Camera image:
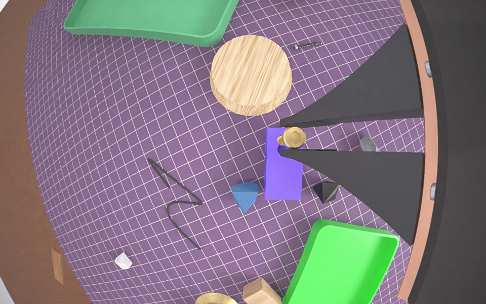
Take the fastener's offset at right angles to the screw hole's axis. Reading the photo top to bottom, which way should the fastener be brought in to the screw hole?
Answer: Toward the bottom
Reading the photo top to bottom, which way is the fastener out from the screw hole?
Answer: Toward the top
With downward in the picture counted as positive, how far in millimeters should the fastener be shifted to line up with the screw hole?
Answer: +6.4 mm
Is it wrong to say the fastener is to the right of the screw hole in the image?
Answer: Yes
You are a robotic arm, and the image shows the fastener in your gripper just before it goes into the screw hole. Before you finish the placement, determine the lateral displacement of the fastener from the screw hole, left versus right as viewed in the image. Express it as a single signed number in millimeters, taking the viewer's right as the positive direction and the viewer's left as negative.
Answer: -2.7 mm
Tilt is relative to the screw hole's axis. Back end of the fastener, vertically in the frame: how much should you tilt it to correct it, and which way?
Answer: 2°, up
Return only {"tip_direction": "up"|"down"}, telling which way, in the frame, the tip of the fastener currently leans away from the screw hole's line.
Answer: {"tip_direction": "up"}
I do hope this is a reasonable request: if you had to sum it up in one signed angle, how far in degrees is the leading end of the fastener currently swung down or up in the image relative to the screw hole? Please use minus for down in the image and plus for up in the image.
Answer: +2°
